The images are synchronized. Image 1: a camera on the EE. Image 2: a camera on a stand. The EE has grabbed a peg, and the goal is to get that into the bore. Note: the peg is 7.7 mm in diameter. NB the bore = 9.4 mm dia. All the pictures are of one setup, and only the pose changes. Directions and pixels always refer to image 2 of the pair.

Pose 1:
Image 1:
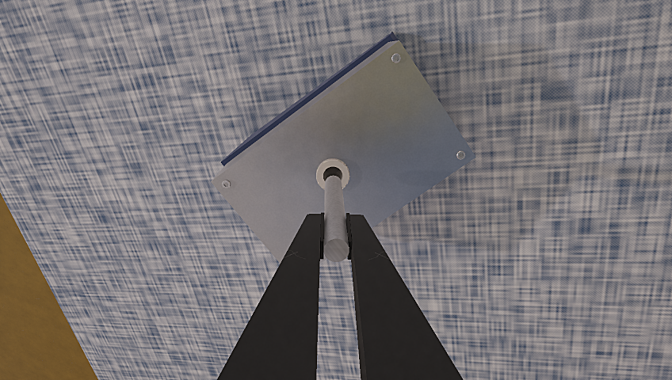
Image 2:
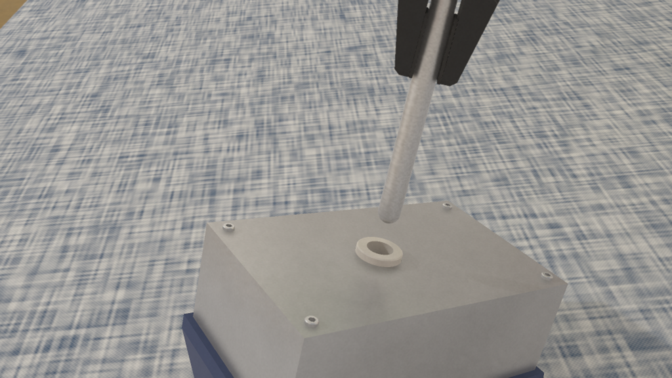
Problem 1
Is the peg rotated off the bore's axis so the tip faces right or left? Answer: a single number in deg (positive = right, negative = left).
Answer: 0.0

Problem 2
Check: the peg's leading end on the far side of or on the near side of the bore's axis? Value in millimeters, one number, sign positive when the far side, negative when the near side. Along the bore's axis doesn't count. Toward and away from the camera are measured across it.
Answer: 0

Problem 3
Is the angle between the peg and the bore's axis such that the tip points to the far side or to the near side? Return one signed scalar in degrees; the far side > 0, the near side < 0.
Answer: 0.0

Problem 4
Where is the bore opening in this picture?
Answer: (380, 247)

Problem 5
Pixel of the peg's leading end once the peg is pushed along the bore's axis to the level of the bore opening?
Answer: (380, 247)

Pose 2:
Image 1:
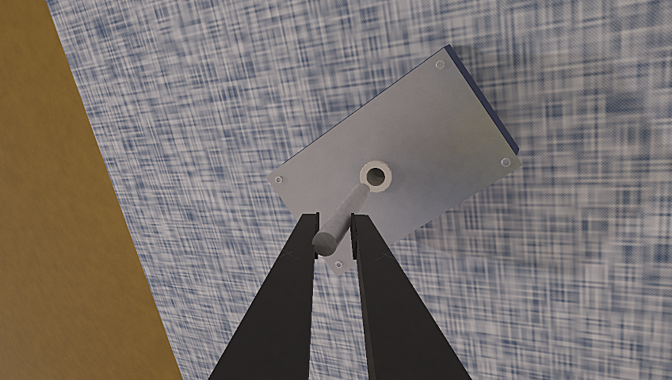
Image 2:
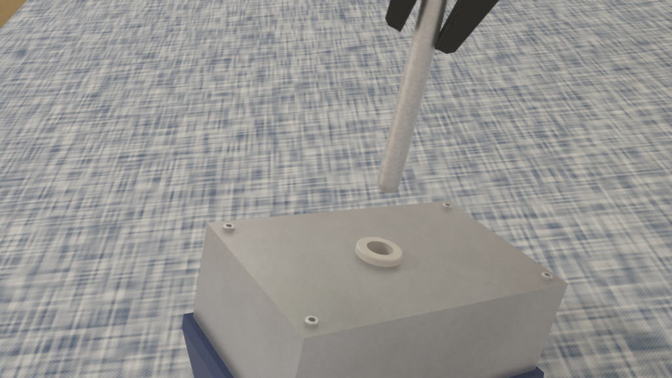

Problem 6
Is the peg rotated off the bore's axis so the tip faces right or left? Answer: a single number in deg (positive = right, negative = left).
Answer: 0.0

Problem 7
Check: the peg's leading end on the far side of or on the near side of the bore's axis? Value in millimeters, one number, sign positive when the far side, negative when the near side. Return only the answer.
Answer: -2

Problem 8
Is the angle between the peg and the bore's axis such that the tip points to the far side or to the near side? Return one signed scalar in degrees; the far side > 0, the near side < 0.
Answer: 0.0

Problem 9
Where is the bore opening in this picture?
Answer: (380, 247)

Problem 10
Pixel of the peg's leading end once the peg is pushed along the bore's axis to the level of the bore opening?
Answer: (371, 248)

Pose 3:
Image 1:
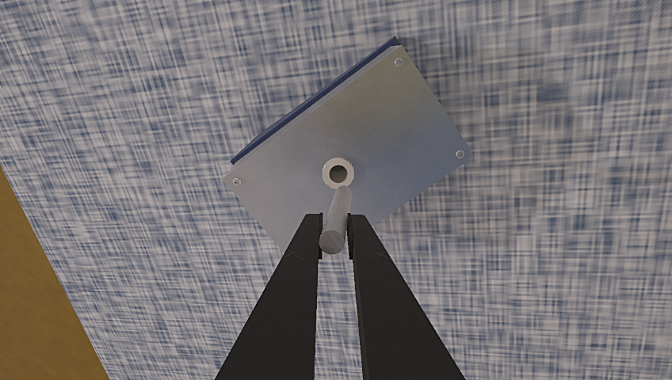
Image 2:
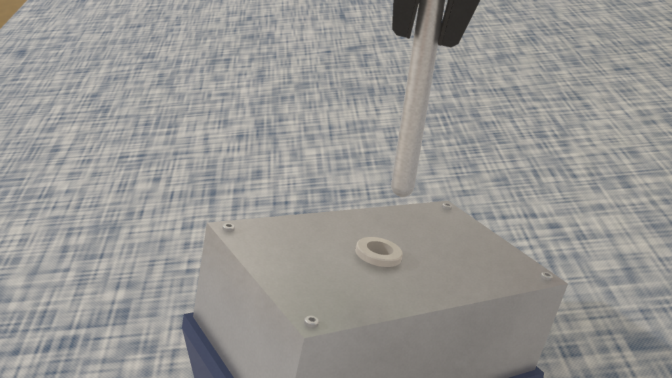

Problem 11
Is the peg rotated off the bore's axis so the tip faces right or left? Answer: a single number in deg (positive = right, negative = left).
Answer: +5.4

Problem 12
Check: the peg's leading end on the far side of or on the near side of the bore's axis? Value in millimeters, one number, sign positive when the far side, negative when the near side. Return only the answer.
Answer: -3

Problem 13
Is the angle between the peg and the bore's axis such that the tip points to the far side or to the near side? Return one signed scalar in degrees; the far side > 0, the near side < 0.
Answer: -5.2

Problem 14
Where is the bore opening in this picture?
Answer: (380, 247)

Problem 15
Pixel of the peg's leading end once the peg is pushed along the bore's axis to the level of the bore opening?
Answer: (385, 253)

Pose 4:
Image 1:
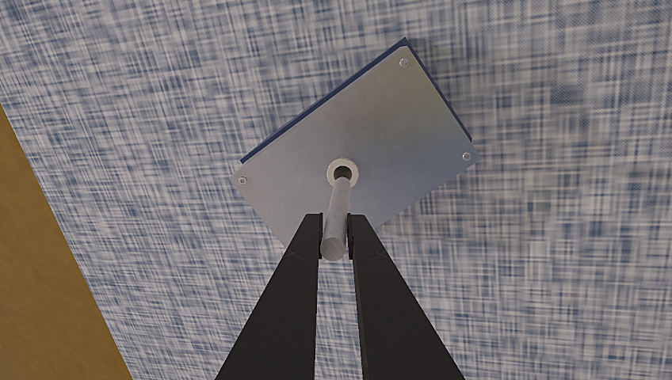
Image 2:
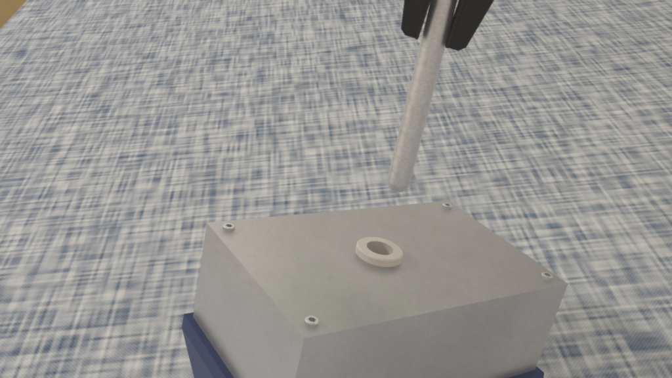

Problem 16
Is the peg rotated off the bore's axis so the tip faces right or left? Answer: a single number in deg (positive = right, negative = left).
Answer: +0.5

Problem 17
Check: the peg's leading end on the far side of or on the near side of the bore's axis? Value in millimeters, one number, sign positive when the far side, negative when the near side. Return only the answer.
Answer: +2

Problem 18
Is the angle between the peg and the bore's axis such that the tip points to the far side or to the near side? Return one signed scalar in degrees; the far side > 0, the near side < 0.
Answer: -0.6

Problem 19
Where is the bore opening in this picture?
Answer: (380, 247)

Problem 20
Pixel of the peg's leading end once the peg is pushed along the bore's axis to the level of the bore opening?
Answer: (381, 246)

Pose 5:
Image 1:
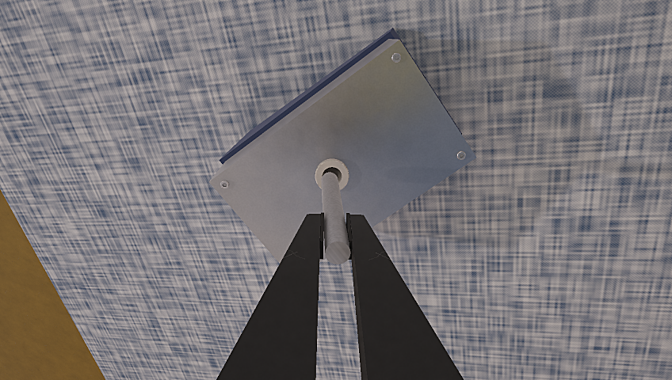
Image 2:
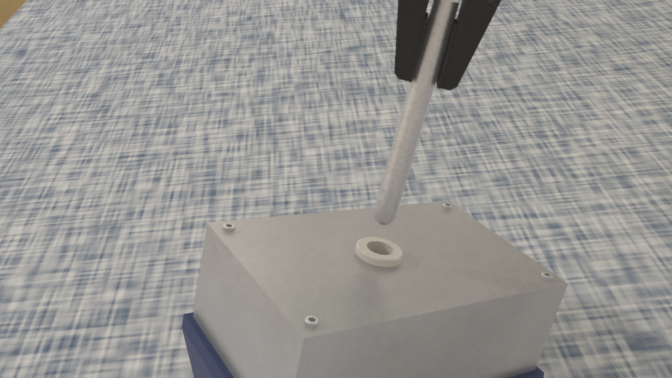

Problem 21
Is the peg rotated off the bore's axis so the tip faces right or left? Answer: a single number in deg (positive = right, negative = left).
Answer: -1.7

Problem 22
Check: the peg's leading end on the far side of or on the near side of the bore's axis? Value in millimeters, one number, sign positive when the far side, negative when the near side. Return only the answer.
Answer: +2

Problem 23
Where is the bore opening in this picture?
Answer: (380, 247)

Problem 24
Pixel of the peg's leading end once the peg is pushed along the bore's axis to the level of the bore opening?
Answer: (376, 244)

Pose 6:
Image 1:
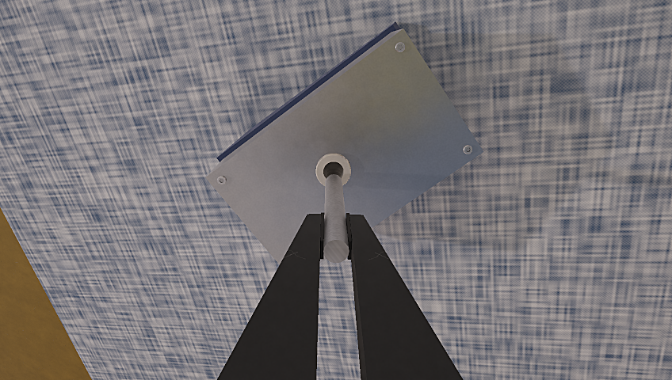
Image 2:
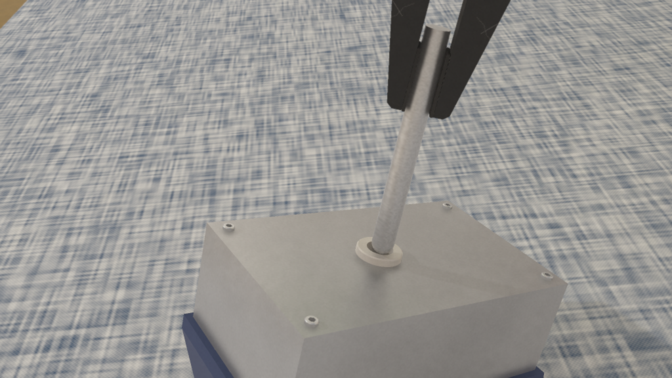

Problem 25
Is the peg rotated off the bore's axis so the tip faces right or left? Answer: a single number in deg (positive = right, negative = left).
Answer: +0.1

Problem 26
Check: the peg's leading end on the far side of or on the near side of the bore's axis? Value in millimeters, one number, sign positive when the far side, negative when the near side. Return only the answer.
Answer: -4

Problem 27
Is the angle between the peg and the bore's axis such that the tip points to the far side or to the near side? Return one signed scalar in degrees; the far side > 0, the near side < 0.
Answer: +0.7

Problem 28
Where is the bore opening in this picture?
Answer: (380, 247)

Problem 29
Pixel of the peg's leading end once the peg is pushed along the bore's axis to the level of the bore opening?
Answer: (380, 253)
